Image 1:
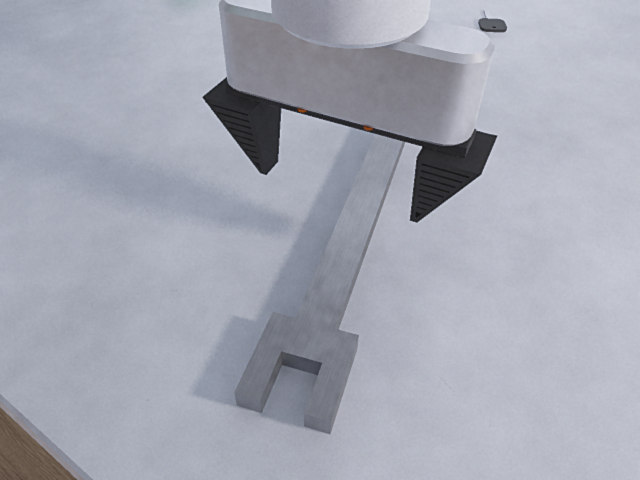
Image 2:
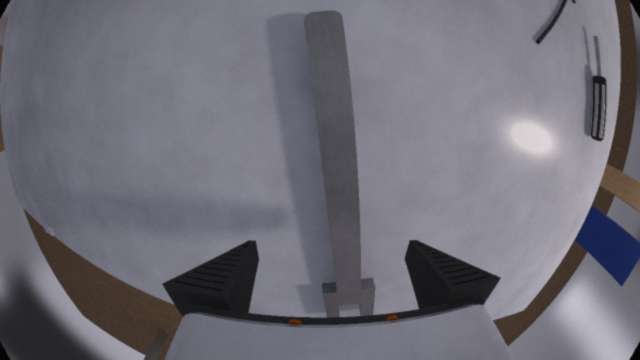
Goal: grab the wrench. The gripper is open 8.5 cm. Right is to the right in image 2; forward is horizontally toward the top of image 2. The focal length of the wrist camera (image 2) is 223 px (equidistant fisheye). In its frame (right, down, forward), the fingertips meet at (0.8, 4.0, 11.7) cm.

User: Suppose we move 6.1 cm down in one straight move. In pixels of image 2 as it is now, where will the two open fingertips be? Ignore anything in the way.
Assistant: (275, 199) and (381, 200)

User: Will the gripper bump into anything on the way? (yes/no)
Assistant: yes

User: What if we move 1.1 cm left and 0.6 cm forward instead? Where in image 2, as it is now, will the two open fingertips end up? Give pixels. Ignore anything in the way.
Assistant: (237, 240) and (391, 242)

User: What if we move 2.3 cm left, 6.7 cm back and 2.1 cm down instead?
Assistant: (249, 292) and (352, 295)

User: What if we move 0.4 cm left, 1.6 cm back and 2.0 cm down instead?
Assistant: (262, 249) and (387, 249)

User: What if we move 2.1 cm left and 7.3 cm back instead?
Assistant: (248, 317) and (358, 320)
